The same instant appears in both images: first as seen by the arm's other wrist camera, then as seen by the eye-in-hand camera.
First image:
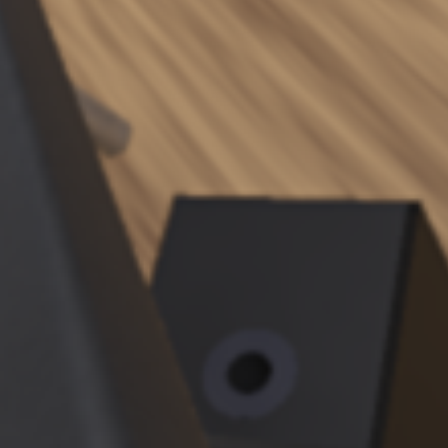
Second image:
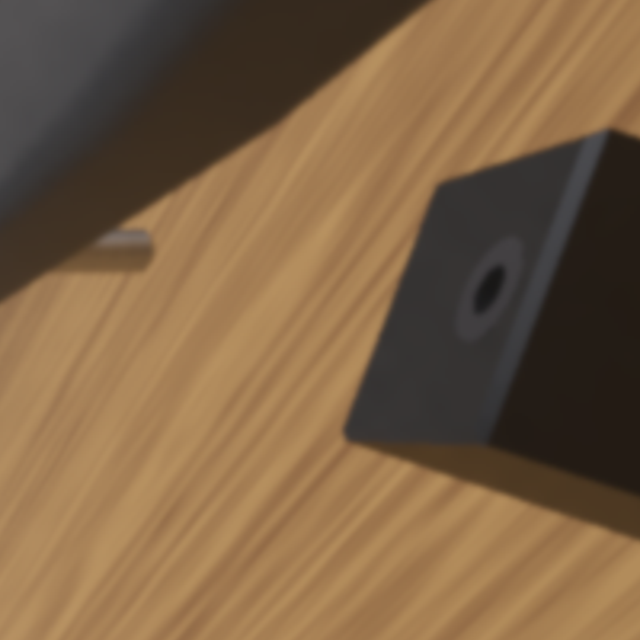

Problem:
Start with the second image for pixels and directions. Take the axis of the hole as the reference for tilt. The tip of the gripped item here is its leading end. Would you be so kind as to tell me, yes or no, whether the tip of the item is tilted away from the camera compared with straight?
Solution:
Yes

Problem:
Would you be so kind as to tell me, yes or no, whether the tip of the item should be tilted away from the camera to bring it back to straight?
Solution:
No

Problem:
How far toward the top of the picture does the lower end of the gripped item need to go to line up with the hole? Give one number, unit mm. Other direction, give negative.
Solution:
6

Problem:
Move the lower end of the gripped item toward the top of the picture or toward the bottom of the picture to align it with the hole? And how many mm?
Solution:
Up, 6 mm

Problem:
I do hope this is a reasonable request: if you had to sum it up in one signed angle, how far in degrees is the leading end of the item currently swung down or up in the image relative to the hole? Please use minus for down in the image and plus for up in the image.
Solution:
+18°

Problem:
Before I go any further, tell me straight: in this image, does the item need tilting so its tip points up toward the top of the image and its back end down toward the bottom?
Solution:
No

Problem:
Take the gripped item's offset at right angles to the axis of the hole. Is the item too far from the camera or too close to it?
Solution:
Too far from the camera, by 5 mm.
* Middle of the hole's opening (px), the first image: [249, 372]
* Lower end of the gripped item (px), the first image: [120, 141]
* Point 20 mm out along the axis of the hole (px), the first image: [174, 240]
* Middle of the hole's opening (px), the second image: [489, 289]
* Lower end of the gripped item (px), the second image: [148, 250]
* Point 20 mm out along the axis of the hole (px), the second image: [256, 214]
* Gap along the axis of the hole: 26 mm
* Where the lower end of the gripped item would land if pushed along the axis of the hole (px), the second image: [436, 345]
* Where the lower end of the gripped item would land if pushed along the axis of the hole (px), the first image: [217, 312]

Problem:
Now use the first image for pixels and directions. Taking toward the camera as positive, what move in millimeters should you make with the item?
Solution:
8 mm

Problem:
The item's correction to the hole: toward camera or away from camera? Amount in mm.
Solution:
Toward camera, 8 mm.
